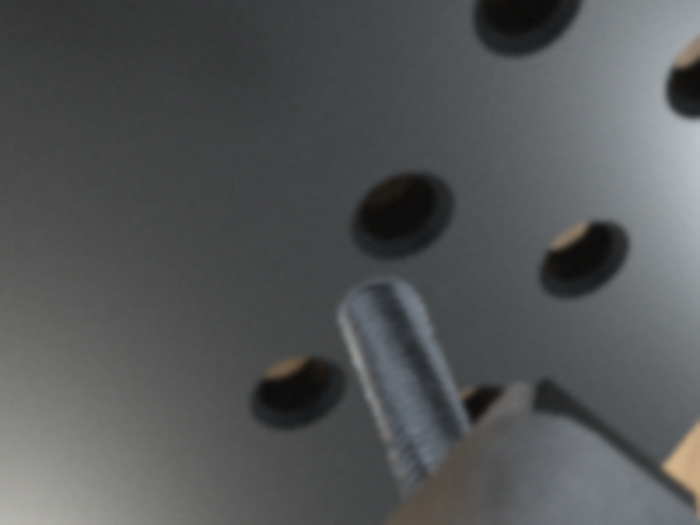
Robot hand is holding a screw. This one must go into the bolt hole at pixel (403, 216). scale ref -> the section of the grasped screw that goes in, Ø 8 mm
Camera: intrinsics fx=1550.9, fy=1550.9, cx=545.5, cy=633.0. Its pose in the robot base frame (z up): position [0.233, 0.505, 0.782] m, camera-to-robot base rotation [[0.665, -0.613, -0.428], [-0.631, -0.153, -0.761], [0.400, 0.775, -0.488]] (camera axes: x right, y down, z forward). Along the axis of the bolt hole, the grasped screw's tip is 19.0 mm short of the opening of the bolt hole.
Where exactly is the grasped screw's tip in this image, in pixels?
(379, 307)
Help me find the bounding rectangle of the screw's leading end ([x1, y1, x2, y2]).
[340, 275, 416, 338]
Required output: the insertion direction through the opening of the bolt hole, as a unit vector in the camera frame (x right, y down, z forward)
[-0.40, -0.78, 0.49]
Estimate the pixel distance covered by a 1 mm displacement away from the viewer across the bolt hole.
6.7
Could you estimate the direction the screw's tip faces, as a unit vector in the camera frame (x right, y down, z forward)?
[-0.30, -0.75, 0.59]
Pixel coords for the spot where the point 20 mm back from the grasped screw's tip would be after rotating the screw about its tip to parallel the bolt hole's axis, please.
(455, 454)
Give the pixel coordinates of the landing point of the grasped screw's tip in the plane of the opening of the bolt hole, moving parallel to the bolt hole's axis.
(315, 184)
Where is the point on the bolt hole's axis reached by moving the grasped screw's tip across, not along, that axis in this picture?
(468, 335)
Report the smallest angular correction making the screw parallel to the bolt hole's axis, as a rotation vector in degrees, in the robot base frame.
[8, 0, 0]
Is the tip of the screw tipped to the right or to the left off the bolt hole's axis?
right
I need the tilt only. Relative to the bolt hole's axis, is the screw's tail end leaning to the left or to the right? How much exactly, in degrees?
left, 4°
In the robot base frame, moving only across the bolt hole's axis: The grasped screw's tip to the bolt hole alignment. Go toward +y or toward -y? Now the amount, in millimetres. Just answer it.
-y, 12.0 mm
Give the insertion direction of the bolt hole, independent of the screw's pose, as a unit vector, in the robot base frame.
[0.00, 0.00, -1.00]
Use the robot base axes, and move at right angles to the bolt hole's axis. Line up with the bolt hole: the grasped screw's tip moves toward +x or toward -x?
+x
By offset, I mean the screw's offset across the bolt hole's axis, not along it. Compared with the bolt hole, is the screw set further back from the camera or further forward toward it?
Further forward
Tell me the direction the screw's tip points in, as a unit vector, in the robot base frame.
[0.00, -0.15, -0.99]
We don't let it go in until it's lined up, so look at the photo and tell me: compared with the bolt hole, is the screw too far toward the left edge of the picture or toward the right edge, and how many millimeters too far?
Toward the left edge, 6.6 mm
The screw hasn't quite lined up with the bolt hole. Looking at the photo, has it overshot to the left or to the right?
It has overshot to the left.
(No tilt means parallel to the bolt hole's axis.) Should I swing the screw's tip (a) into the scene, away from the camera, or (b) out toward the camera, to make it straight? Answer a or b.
b
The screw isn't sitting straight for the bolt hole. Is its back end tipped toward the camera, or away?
Toward
